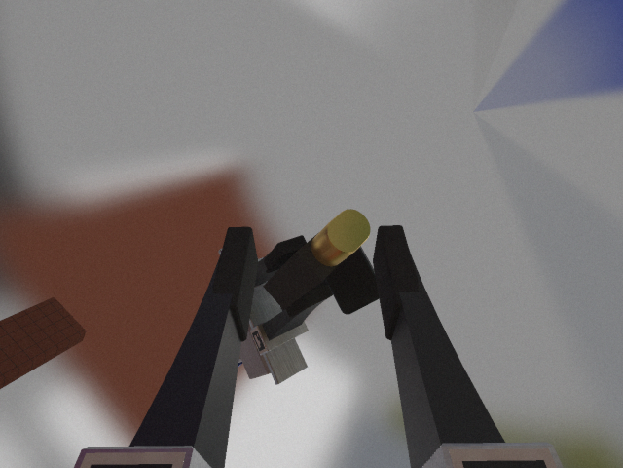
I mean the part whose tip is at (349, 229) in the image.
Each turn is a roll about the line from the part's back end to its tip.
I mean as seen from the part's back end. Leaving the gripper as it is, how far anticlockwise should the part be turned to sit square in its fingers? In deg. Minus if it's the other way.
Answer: 18
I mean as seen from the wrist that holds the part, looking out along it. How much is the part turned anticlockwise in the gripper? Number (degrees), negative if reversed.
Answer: -18
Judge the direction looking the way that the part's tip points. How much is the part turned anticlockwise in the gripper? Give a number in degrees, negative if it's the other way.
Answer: -18
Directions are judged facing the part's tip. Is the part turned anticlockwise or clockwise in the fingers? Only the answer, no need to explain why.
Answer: anticlockwise
